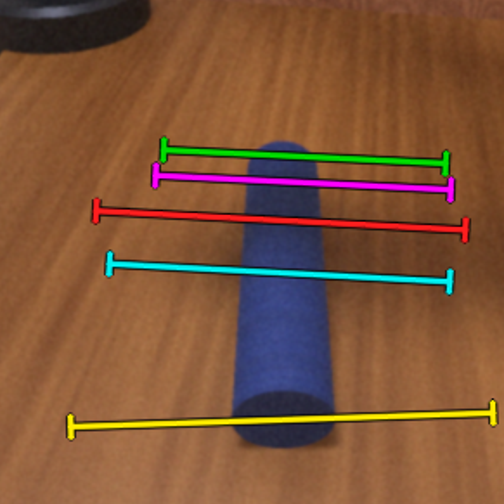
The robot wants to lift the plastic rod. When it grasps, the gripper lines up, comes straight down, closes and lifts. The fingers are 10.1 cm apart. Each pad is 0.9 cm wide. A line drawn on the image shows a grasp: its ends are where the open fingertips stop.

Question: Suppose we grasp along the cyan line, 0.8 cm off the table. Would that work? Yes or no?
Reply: Yes
